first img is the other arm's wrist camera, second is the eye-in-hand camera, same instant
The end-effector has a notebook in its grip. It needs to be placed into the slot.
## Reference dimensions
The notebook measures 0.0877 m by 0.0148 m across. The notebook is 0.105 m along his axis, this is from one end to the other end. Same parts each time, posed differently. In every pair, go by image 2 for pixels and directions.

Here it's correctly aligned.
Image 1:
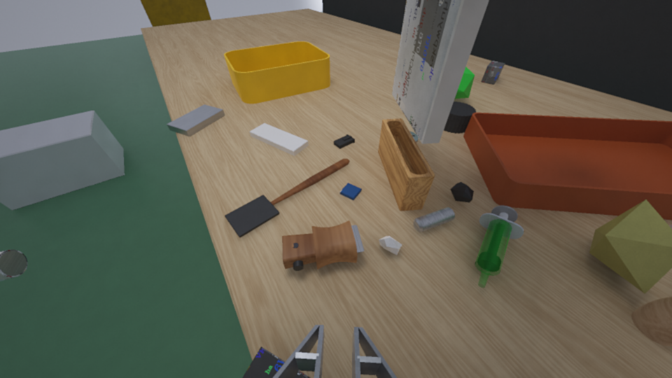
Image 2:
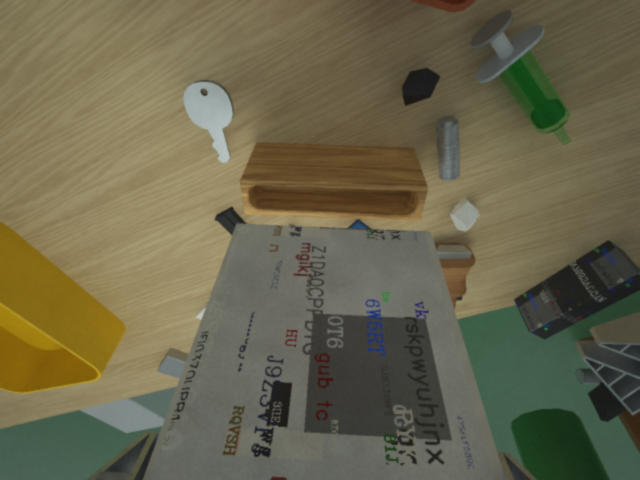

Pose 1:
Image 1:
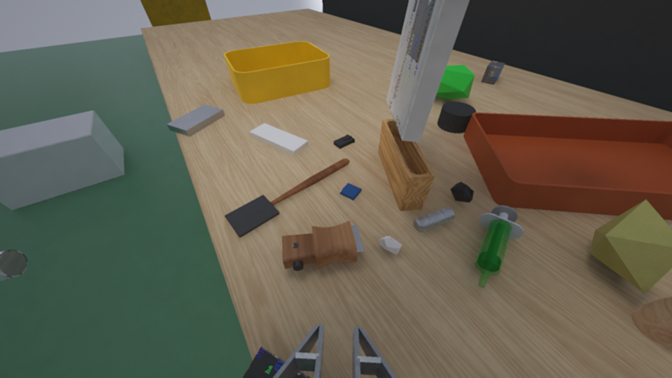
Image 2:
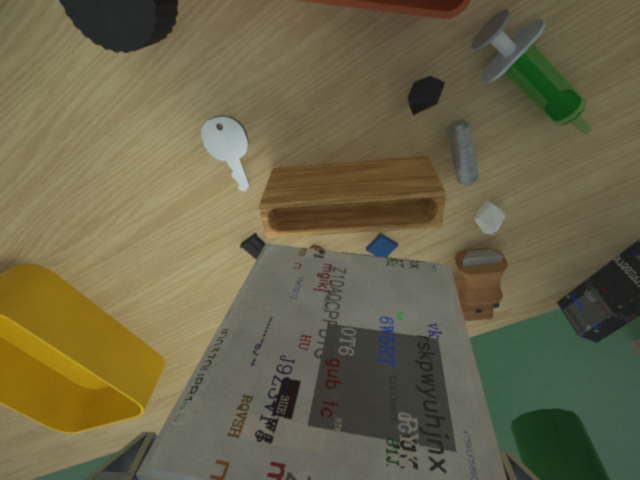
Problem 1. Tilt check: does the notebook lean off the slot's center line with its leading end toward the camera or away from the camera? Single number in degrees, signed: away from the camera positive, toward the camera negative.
7
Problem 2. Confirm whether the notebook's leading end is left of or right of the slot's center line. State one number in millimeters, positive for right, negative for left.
0.3
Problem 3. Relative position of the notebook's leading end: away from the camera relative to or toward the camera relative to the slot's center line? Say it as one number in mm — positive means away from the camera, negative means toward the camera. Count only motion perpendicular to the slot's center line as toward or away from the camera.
9.8
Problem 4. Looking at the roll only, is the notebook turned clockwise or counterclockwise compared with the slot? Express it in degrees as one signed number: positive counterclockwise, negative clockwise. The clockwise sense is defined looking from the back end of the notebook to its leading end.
-7
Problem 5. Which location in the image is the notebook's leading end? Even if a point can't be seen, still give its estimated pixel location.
[352, 264]
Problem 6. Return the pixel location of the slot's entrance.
[350, 216]

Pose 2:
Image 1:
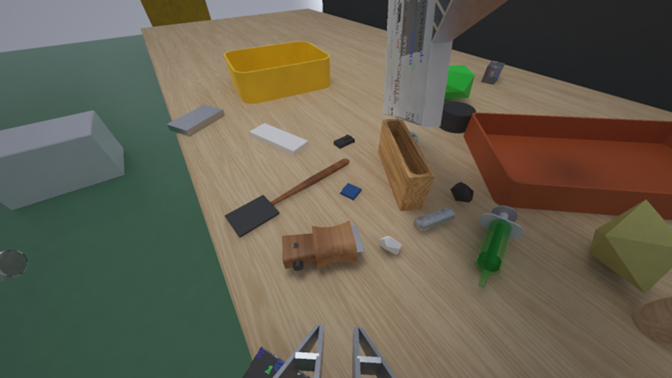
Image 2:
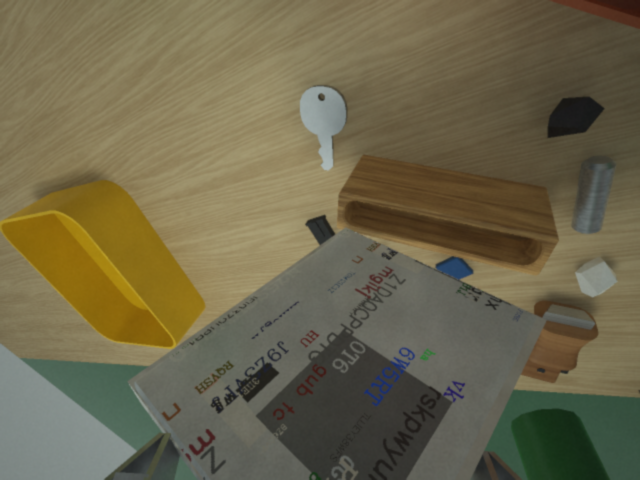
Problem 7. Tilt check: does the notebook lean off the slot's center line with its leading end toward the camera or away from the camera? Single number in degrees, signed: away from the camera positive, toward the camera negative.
3
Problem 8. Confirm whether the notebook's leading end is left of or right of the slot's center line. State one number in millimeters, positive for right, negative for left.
-0.3
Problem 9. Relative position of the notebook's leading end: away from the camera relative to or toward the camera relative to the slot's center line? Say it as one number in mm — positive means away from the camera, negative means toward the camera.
4.3
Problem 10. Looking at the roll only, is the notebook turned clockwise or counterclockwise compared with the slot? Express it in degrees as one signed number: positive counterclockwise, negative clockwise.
4
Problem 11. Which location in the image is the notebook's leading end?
[426, 277]
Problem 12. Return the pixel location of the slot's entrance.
[435, 233]
